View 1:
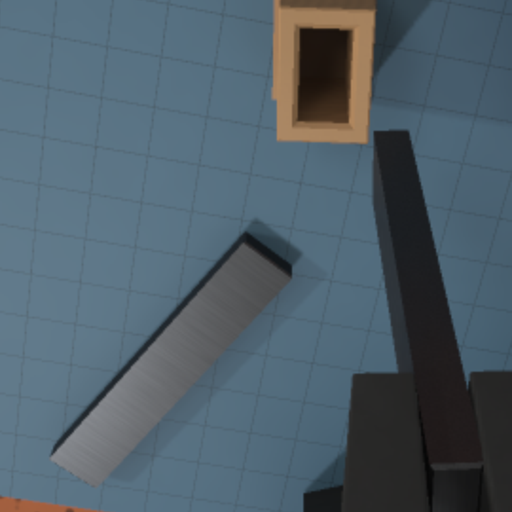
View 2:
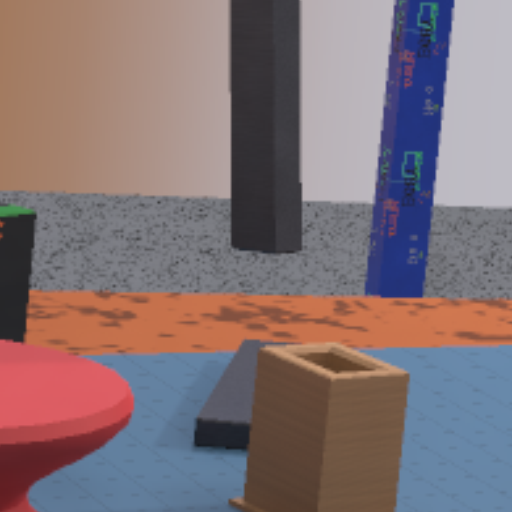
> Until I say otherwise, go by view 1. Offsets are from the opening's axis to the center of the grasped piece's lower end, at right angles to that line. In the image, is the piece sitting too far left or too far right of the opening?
Right

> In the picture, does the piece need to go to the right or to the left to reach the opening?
It needs to go to the left.

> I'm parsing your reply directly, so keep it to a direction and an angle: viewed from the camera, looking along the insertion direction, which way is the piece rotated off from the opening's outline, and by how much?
counterclockwise 3°

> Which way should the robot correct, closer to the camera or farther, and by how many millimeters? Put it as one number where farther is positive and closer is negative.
-11.0 mm

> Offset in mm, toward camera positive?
-11.0 mm

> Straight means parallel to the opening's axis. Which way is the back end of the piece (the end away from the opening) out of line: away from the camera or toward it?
Away from the camera
